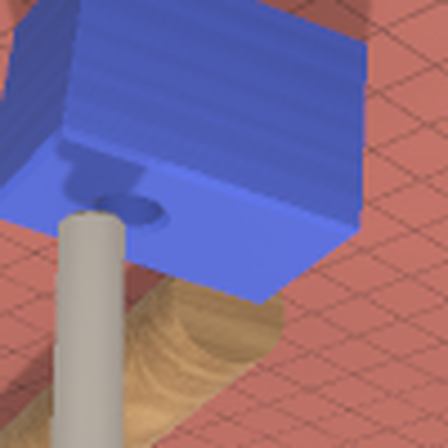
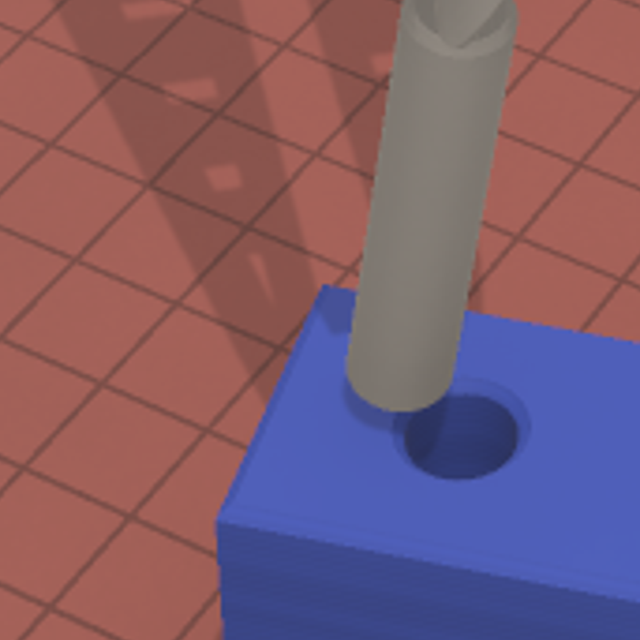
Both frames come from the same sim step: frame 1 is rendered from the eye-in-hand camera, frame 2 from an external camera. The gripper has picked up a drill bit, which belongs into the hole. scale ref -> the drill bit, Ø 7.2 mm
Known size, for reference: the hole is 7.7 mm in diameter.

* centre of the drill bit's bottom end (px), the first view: [91, 219]
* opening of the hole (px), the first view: [128, 214]
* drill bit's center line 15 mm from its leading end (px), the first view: [88, 354]
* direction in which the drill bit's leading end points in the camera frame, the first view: [-0.02, -0.85, 0.53]
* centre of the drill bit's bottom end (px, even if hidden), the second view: [398, 374]
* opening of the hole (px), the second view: [461, 428]
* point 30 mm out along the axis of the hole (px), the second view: [455, 99]
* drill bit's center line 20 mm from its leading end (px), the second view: [430, 184]
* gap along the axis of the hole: 2.7 mm
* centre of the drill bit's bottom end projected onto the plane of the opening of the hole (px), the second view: [399, 402]
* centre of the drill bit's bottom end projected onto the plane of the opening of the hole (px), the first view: [94, 197]
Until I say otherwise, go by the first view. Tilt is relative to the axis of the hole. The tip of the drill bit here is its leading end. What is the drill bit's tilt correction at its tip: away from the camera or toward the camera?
The tip needs 7° away from the camera.
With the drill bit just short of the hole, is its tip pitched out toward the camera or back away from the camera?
Out toward the camera
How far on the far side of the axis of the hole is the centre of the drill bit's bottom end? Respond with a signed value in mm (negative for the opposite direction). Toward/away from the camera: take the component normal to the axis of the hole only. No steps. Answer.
-2.9
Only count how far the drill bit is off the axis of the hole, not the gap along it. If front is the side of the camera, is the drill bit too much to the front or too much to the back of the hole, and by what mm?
Too much to the front, 2.9 mm.
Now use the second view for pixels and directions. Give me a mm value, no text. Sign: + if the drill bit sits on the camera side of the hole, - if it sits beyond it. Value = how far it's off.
-2.6
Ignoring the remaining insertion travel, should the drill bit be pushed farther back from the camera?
No.
